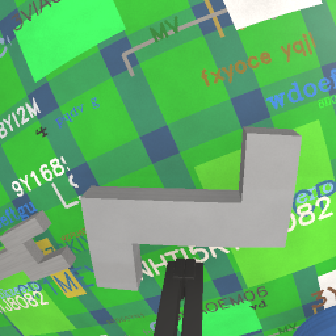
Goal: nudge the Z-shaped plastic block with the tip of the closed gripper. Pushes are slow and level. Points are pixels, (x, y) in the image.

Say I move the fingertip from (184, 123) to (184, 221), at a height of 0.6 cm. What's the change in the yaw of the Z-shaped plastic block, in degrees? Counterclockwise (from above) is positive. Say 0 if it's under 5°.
0
